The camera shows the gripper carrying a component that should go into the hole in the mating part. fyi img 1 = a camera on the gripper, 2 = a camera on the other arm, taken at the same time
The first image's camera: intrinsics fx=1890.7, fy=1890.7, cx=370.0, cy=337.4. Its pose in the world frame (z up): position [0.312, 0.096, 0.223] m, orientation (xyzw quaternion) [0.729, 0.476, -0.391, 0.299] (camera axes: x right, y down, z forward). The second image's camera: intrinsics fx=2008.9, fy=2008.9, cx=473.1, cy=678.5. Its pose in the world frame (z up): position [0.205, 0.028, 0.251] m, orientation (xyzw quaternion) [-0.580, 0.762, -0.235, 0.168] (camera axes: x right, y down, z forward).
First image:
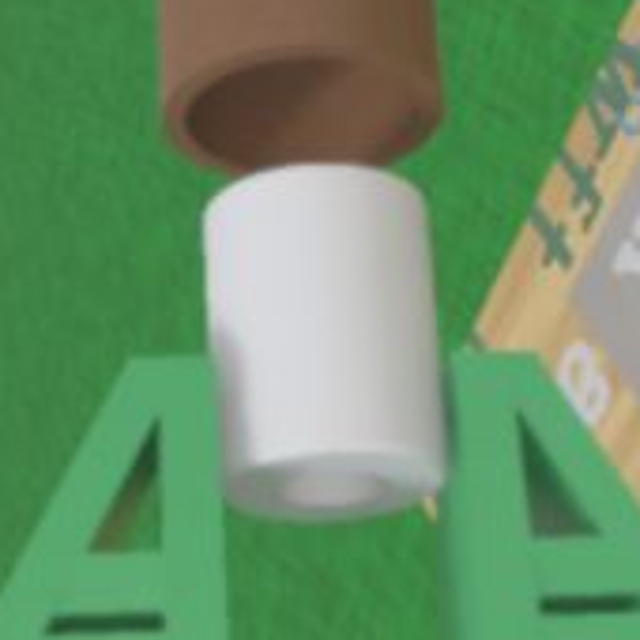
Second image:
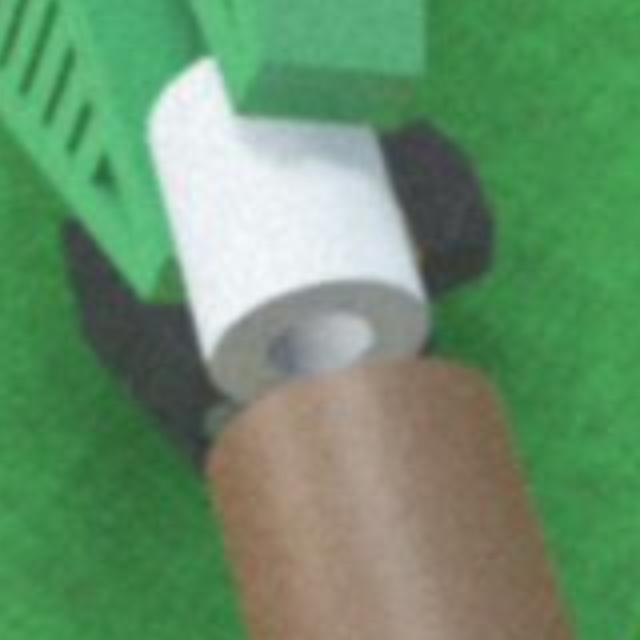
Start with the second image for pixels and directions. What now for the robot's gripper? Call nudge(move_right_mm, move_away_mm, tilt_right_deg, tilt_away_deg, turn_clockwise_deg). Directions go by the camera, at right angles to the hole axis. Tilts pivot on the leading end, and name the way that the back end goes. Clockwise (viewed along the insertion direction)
nudge(0.4, -0.1, 0, 0, 0)
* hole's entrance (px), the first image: x=303, y=118
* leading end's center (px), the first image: x=315, y=217
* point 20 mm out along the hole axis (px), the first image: x=324, y=463
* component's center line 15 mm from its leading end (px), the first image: x=332, y=482
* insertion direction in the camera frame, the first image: [-0.07, -0.92, 0.38]
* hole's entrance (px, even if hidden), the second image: x=355, y=442
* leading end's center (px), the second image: x=319, y=345
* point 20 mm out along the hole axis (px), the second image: x=267, y=130
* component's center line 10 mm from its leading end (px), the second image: x=276, y=190
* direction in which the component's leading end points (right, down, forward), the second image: [0.26, 0.90, -0.35]
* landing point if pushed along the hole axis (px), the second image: x=348, y=445
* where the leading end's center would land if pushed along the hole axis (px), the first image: x=309, y=116

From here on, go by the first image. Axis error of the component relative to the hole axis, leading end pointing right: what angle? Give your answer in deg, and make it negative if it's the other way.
0
